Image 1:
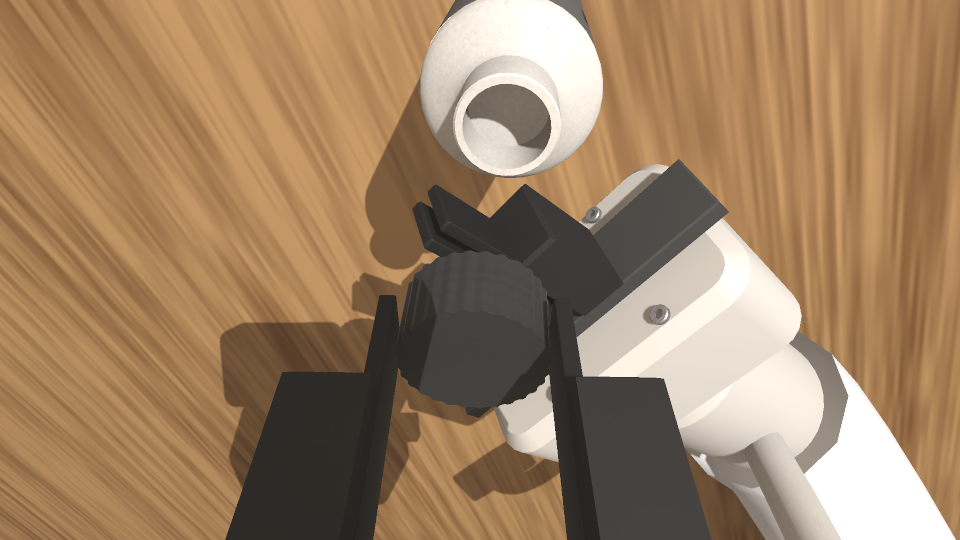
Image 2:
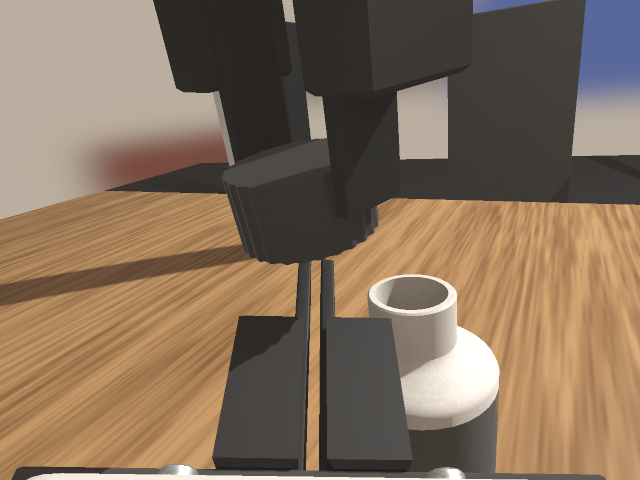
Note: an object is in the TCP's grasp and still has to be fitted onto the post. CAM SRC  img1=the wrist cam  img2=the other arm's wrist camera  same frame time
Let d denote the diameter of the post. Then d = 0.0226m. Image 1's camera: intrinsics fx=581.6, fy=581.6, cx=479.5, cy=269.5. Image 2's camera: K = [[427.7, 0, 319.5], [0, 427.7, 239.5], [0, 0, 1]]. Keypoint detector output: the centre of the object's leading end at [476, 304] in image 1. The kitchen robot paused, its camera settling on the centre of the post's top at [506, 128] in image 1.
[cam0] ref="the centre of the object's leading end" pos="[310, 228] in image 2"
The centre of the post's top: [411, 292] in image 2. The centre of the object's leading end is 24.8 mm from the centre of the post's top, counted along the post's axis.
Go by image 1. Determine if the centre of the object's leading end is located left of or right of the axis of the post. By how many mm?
1.7 mm left
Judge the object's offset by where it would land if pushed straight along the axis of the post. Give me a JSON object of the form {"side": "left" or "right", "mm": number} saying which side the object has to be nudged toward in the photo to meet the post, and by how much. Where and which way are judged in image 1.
{"side": "right", "mm": 1.7}
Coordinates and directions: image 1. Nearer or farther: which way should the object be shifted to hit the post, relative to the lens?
Nearer
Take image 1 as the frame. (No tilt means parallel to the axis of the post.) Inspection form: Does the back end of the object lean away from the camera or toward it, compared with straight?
The back end leans 8° away from the camera.
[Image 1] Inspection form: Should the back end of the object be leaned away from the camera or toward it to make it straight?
The back end should be leaned 8° toward the camera.
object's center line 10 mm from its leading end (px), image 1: [474, 342]
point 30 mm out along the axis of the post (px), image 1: [499, 195]
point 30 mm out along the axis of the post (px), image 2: [406, 177]
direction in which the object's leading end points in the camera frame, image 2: [0.19, 0.88, 0.44]
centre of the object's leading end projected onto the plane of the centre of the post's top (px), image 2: [322, 332]
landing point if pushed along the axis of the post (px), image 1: [485, 238]
